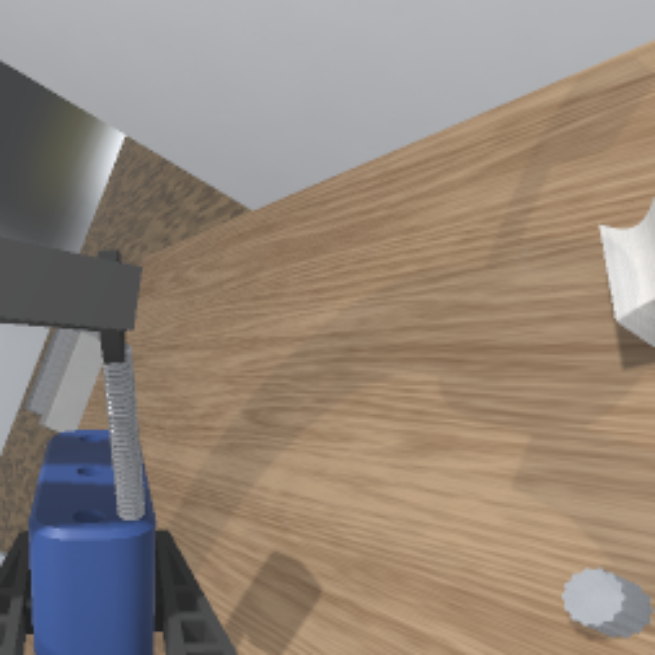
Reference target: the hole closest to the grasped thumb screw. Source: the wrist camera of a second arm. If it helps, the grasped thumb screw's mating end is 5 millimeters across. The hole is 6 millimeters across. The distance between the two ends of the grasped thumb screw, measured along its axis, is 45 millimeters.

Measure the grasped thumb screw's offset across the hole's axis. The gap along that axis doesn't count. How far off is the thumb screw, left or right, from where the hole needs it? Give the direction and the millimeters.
7.5 mm right
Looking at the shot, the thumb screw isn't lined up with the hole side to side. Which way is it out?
Right
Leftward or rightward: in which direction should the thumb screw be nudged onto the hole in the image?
Leftward
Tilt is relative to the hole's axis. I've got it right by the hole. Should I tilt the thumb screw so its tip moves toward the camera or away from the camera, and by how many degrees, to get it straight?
Tip toward the camera, 14°
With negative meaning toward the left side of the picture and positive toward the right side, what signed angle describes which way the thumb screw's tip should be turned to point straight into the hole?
-5°
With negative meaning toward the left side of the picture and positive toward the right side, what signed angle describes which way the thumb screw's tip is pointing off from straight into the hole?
+5°
